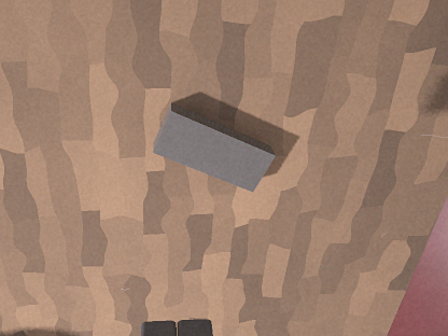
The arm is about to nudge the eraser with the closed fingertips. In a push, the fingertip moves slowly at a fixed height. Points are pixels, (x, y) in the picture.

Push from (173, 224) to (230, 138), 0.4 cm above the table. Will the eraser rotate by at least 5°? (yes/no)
yes
